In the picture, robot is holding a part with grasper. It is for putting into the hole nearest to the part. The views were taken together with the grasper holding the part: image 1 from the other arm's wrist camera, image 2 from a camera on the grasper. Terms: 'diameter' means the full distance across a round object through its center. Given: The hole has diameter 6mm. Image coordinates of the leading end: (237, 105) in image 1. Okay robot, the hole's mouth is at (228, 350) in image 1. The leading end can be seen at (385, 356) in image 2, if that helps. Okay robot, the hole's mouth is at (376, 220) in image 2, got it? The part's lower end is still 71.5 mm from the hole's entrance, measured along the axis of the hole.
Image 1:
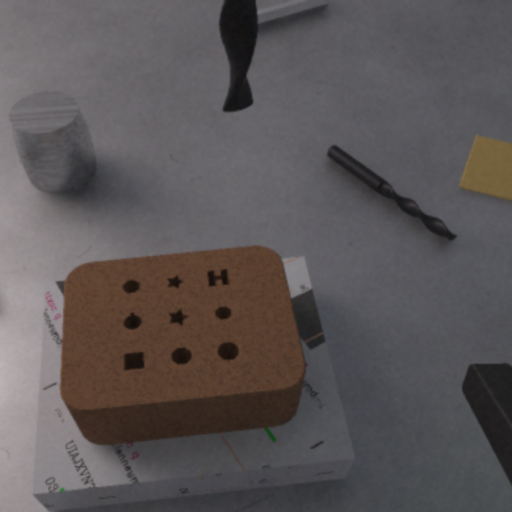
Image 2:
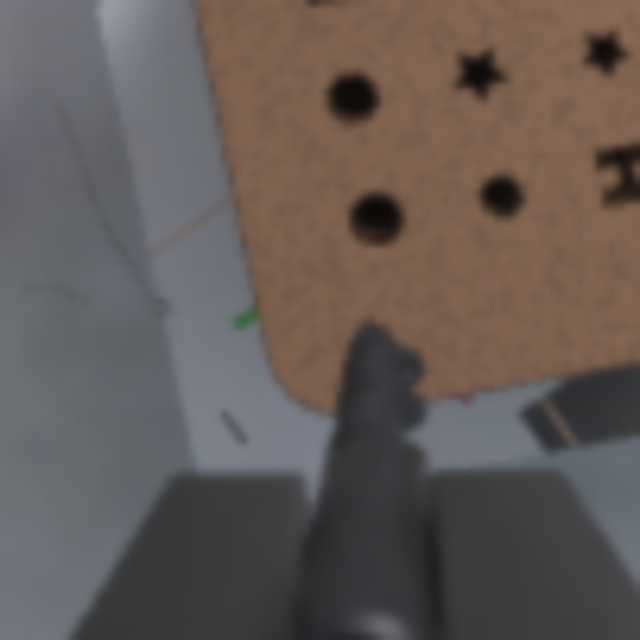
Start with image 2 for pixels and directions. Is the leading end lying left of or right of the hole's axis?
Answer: right
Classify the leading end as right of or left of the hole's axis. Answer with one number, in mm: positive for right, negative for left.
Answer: 0.9
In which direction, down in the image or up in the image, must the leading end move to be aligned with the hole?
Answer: up
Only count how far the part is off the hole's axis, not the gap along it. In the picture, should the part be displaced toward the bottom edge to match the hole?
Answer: No
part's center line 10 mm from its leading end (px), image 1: (238, 43)
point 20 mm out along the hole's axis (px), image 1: (228, 305)
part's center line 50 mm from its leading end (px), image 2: (370, 541)
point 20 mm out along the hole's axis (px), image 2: (375, 242)
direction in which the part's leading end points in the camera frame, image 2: [0.04, -0.28, 0.96]
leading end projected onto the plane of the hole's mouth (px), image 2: (385, 240)
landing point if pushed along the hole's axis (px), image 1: (236, 348)
